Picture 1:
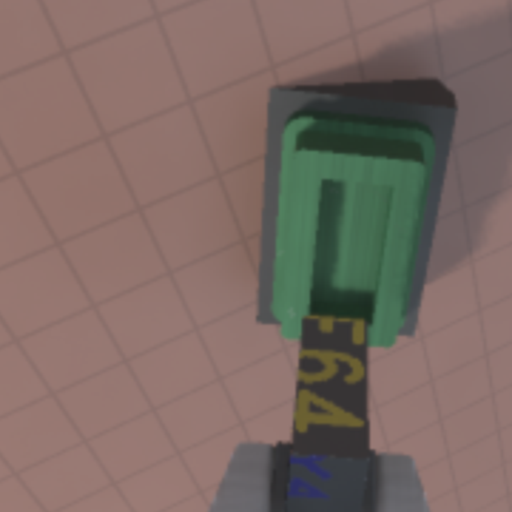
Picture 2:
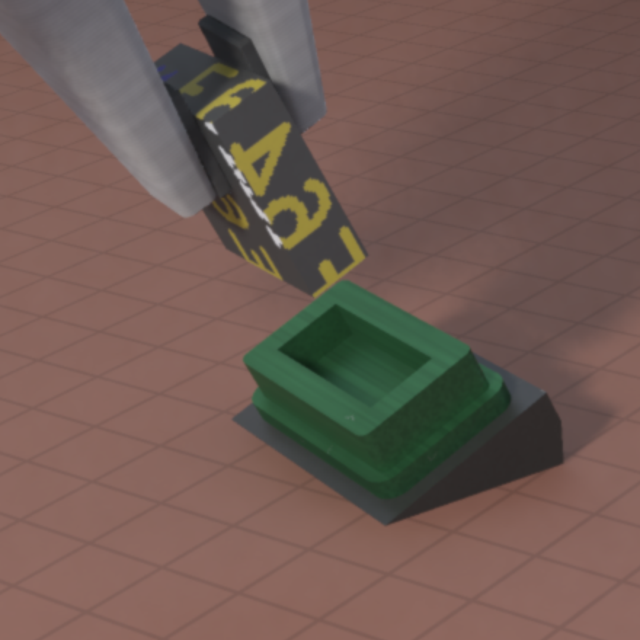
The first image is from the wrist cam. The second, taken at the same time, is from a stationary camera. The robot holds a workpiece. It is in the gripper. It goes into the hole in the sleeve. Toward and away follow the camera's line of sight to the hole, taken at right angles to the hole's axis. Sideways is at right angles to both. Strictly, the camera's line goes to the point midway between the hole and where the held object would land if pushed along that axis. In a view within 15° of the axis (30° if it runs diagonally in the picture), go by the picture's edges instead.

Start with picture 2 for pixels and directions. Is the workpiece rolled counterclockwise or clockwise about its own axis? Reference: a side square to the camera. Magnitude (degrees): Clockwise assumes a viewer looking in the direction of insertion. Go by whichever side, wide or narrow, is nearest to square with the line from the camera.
16 degrees counterclockwise
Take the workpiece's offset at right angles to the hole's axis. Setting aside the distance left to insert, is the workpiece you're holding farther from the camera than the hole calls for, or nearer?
Nearer
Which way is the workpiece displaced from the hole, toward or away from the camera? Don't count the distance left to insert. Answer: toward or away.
toward
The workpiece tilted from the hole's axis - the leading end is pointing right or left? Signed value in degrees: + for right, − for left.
1
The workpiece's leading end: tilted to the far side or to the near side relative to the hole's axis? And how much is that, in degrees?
1 degree to the near side
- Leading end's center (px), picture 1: (327, 386)
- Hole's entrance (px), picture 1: (348, 256)
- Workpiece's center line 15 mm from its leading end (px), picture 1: (324, 454)
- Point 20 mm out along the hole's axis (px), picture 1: (348, 328)
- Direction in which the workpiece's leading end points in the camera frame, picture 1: [-0.01, -0.62, 0.78]
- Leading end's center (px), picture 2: (295, 252)
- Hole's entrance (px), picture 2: (352, 353)
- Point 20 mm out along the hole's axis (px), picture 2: (291, 248)
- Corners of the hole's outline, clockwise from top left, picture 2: (276, 349), (335, 303), (432, 358), (370, 407)
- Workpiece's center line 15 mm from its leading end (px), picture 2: (244, 165)
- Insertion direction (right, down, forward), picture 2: [0.37, 0.72, 0.59]
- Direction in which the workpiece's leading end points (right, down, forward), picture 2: [0.38, 0.72, 0.58]
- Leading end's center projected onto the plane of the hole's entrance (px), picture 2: (369, 380)
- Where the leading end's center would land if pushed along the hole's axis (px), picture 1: (330, 296)
